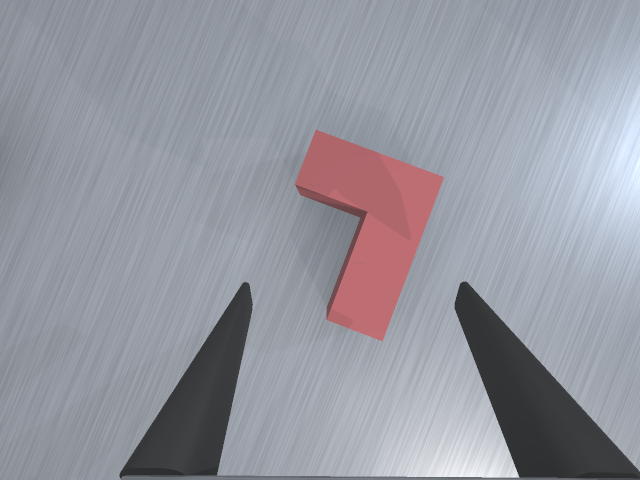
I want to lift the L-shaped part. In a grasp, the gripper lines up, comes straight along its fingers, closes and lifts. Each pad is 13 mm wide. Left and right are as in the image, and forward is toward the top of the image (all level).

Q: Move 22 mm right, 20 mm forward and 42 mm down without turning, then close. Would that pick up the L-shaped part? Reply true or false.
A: true
